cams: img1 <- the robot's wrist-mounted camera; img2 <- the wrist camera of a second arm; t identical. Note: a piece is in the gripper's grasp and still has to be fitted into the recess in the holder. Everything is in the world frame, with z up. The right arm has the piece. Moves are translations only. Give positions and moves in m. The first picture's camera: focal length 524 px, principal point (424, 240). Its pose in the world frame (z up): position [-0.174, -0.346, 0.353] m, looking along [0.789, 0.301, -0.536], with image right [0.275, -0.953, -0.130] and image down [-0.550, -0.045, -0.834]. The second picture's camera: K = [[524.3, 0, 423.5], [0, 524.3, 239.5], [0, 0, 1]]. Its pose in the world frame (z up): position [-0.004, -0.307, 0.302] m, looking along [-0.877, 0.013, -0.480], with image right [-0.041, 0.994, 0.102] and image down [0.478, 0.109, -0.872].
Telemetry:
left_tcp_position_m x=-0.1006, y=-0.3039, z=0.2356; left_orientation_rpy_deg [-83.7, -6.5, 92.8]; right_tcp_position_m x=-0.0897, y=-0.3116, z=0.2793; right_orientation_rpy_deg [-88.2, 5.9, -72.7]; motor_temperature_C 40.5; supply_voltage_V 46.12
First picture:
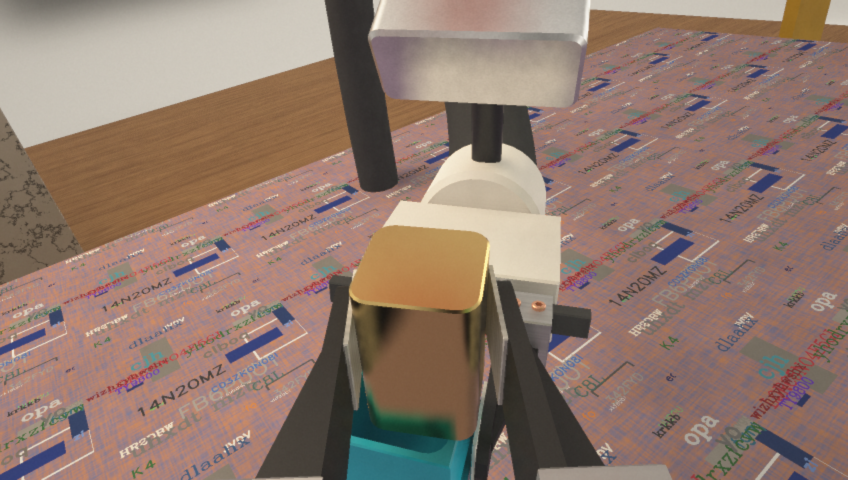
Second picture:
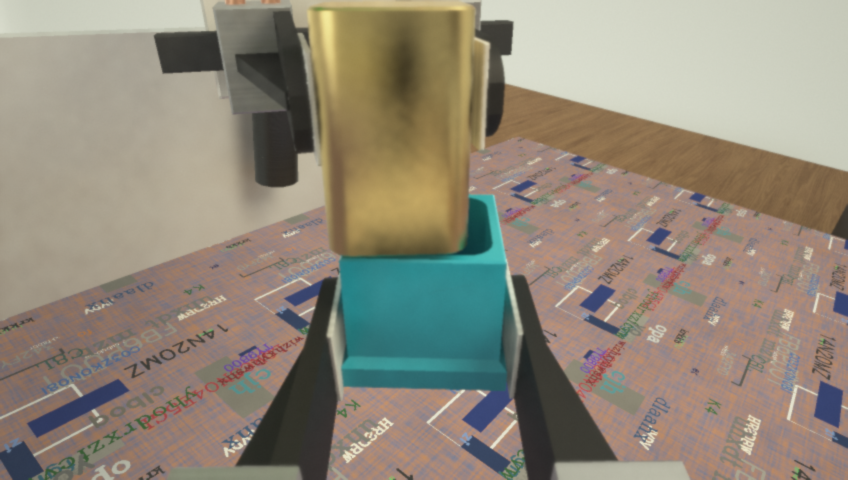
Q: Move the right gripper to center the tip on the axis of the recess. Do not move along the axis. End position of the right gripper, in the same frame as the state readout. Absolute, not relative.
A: x=-0.0929, y=-0.3064, z=0.2799
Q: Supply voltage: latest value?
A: 46.12 V
